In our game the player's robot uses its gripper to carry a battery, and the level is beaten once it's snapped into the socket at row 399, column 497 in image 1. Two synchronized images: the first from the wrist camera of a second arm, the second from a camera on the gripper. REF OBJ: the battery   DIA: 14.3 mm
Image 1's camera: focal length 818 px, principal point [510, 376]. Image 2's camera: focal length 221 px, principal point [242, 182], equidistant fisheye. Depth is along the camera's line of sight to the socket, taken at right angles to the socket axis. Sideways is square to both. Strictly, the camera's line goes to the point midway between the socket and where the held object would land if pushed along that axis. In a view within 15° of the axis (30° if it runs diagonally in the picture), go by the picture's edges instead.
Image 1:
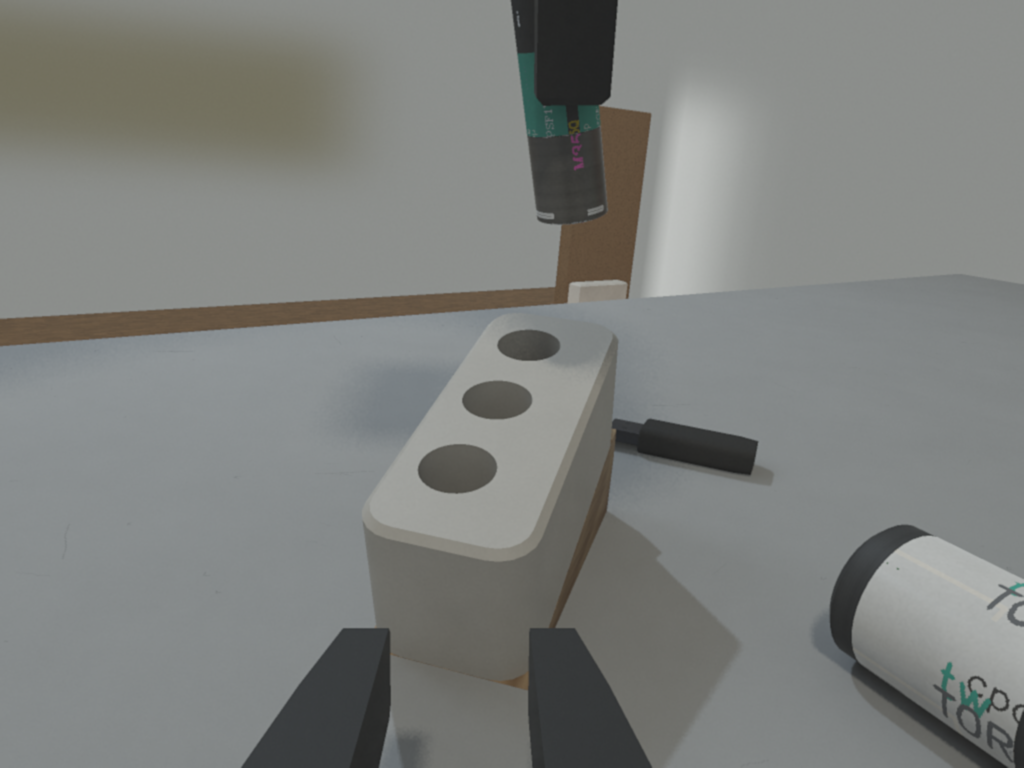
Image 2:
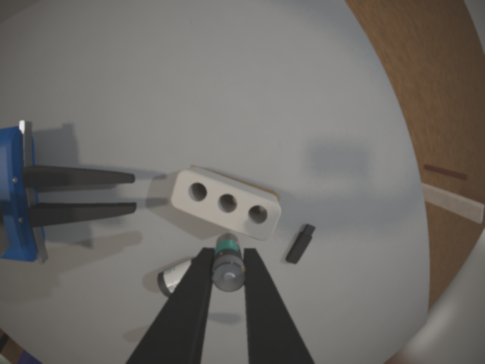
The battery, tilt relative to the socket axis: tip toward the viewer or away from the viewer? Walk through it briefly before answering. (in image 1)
Tip at [572, 216]
20 mm back along its center line: [561, 113]
If it were straight, that would be at [576, 115]
The difference has a component of 3.6 px away from the viewer
At about 1.37 px/mm, that's 3.6 / 1.37 = 2.6 mm
Its back end leans asin(2.6 / 20) = 7° that way, so its tip points toward the viewer
Answer: toward

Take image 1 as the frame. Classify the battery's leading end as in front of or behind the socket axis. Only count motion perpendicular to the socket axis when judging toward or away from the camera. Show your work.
Image 1: tip at [572, 216], socket at [497, 399]
Image 2: tip at [227, 243], socket at [227, 203]
Let g be the gap along the axis, d the offset away from image 1's camera, and s the offset to the right in image 1
s ≈ 15.3 mm
In image 1 it looks 36.7 mm out along the axis: 0.83 g + 0.55 d - 0.03 s = 36.7
In image 2 it looks 12.3 mm across the axis (right is positive): 0.91 d + 0.42 s = 12.3
Solving: g = 40.5 mm, d = 6.5 mm
Answer: behind

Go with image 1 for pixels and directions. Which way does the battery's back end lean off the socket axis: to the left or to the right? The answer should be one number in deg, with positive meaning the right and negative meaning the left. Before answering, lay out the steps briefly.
Tip at [572, 216]
20 mm back along its center line: [561, 113]
If it were straight, that would be at [576, 115]
The difference has a component of 14.2 px to the left
At about 5.27 px/mm, that's 14.2 / 5.27 = 2.7 mm
Its back end leans asin(2.7 / 20) = 8° that way, so its tip points to the right
Answer: -8
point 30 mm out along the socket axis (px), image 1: [495, 275]
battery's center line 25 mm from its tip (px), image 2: [228, 257]
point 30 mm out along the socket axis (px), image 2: [221, 214]
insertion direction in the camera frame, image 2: [0.07, -0.14, 0.99]
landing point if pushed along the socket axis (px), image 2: [234, 222]
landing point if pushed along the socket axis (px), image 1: [565, 384]
